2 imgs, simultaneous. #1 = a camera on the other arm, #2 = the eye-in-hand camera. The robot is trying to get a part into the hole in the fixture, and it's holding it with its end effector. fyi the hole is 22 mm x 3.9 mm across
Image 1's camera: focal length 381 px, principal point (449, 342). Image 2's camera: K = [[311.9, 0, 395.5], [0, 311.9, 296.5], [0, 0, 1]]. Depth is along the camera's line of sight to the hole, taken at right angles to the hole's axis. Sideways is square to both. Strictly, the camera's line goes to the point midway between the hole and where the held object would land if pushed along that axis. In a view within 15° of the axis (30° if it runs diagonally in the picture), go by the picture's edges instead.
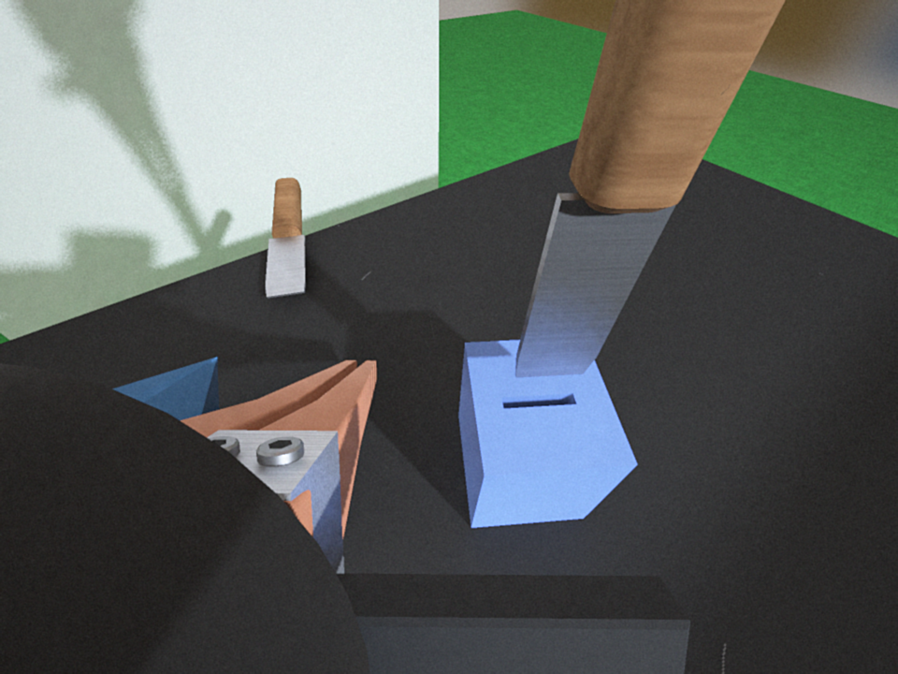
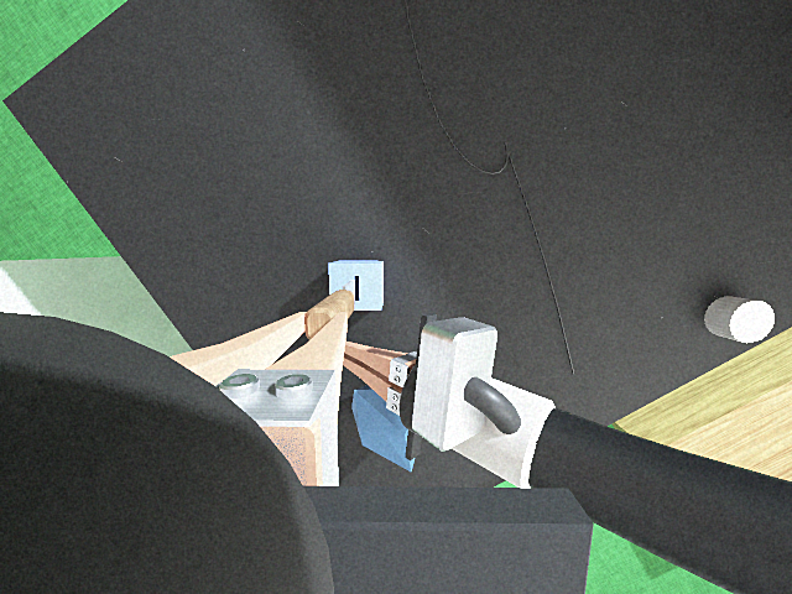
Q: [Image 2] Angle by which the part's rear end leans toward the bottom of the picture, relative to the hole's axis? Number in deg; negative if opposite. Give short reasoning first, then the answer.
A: Tip at (354, 290)
50 mm back along its center line: (344, 301)
If it were straight, that would be at (344, 301)
The difference has a component of 0.0 px toward the bottom of the picture
At about 1.48 px/mm, that's 0.0 / 1.48 = 0.0 mm
Its rear end leans asin(0.0 / 50) = 0° that way
Final answer: 0

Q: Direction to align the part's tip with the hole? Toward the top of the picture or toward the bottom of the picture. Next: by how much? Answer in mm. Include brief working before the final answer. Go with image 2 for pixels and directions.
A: Tip at (354, 290), hole at (356, 288)
Gap along the axis ≈ 13.6 mm
Pushed straight in, it lands at (356, 288)
Its miss has a component of 0.0 px toward the top of the picture
Scale that way ≈ 1.14 px/mm
Offset = 0.0 / 1.14 = 0.0 mm
Final answer: 0.0 mm
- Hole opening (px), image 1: (539, 400)
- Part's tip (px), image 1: (549, 374)
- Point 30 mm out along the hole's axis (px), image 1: (564, 334)
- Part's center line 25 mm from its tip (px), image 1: (574, 308)
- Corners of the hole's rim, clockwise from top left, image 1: (501, 397), (573, 393), (576, 404), (503, 408)
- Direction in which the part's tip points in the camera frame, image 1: [-0.02, 0.64, 0.76]
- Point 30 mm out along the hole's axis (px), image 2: (351, 293)
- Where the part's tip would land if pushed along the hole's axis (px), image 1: (539, 400)
